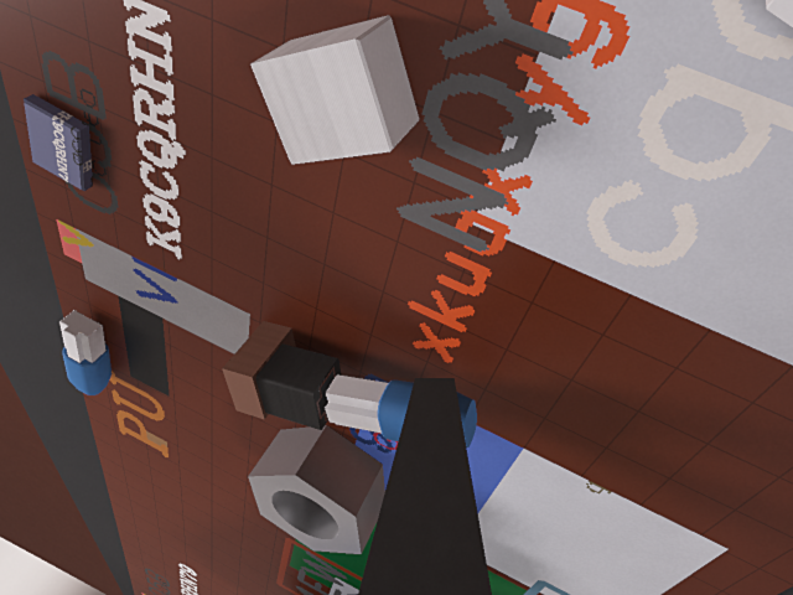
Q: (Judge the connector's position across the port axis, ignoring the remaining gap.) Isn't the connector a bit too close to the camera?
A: Yes
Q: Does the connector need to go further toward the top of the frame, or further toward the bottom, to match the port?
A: Further toward the top
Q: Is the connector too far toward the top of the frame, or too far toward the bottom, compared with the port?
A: Too far toward the bottom
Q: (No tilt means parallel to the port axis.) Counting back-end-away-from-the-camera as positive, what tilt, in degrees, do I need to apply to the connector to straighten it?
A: 4 degrees
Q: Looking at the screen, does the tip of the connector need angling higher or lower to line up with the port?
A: Higher
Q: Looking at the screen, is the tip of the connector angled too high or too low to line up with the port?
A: Too low
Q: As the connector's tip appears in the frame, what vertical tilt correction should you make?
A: Tip tilted up
